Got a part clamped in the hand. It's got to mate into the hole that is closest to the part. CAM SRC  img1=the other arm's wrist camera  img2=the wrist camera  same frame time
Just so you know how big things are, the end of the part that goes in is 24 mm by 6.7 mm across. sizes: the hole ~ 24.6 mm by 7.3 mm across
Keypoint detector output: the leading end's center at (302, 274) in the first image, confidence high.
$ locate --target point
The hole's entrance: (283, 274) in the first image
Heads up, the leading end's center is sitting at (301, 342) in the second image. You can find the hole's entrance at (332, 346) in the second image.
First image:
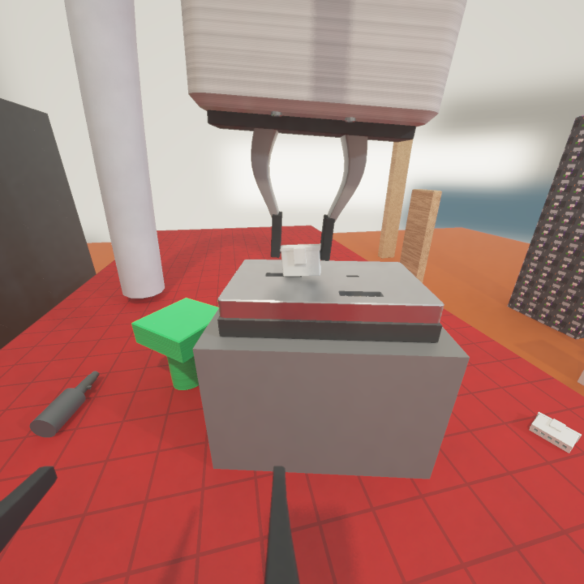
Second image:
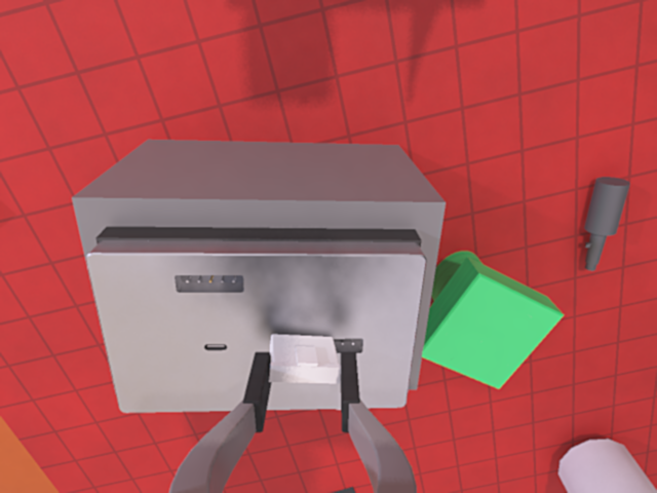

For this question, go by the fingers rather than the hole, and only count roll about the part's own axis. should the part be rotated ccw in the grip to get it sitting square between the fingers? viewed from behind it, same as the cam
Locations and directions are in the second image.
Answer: yes
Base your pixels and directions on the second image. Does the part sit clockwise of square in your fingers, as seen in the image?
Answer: Yes
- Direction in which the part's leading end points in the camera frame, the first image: [0.08, 0.91, 0.40]
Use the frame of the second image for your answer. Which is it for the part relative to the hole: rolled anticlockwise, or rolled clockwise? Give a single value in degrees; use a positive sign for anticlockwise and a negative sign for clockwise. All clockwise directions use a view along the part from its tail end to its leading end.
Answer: -7.3
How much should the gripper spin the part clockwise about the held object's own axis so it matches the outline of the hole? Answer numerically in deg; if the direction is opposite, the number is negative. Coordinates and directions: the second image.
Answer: -7.3
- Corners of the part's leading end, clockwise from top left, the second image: (271, 333), (332, 336), (330, 350), (269, 348)
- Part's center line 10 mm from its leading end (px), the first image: (301, 259)
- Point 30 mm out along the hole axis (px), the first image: (283, 229)
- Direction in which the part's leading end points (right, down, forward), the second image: [-0.15, -0.44, 0.89]
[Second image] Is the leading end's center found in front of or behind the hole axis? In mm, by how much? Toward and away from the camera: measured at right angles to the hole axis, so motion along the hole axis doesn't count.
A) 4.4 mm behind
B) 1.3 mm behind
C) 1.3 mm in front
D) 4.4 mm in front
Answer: D
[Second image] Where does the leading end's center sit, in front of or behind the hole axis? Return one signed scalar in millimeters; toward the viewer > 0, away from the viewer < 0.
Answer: 4.4
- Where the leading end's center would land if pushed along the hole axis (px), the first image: (302, 277)
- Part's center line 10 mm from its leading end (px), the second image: (303, 358)
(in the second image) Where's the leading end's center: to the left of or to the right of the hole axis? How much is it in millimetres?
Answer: 12.2 mm left
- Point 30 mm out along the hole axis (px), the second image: (338, 401)
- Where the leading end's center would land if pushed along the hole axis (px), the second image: (301, 339)
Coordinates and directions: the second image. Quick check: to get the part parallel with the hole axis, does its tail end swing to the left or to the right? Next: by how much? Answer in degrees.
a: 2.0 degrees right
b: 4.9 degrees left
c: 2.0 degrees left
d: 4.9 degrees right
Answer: b
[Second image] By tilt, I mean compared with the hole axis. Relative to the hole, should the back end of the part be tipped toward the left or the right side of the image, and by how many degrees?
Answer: Toward the left side, 4.9 degrees
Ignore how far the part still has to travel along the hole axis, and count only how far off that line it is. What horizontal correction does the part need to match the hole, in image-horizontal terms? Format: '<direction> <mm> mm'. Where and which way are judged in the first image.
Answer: left 12.3 mm
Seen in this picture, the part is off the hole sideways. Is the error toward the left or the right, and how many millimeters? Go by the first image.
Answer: Toward the right, 12.3 mm
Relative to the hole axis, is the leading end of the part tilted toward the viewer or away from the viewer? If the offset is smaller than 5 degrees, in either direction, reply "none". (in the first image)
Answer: none
